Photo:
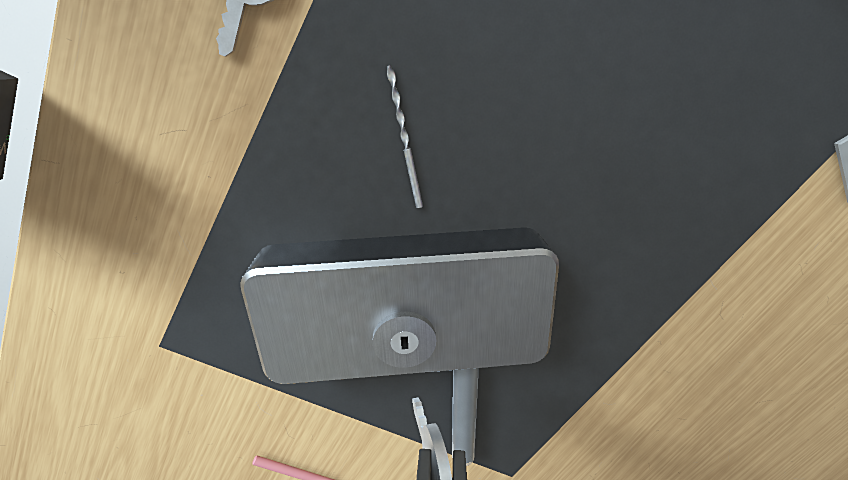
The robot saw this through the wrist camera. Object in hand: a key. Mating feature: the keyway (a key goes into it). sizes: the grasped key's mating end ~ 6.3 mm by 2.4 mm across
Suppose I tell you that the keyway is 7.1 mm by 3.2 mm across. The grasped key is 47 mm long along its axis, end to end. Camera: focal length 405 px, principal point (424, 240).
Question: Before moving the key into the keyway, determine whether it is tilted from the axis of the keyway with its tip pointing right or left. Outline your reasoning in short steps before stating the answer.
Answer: Tip at (415, 399)
30 mm back along its center line: (434, 463)
If it were straight, that would be at (420, 470)
The difference has a component of 14.2 px right
At about 3.04 px/mm, that's 14.2 / 3.04 = 4.7 mm
Its tail end leans asin(4.7 / 30) = 9° that way, so its tip points left
Answer: left
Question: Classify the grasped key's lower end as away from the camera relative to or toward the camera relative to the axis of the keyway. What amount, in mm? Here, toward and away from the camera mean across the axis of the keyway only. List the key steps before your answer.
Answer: Tip at (415, 399), keyway at (404, 342)
Gap along the axis ≈ 24.0 mm
Pushed straight in, it lands at (412, 358)
Its miss has a component of 16.2 px away from the camera
Scale that way ≈ 1.78 px/mm
Offset = 16.2 / 1.78 = 9.1 mm
Answer: away, 9.1 mm
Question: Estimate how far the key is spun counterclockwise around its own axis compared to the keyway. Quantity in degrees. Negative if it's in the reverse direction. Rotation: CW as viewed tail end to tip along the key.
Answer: -3
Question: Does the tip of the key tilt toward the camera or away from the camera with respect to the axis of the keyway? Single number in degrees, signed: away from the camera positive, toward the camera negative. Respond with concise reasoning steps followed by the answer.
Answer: Tip at (415, 399)
30 mm back along its center line: (434, 463)
If it were straight, that would be at (420, 470)
The difference has a component of 4.6 px toward the camera
At about 2.04 px/mm, that's 4.6 / 2.04 = 2.3 mm
Its tail end leans asin(2.3 / 30) = 4° that way, so its tip points away from the camera
Answer: 4
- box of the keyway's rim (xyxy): [400, 336, 408, 349]
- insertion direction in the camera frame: [-0.07, -0.42, 0.91]
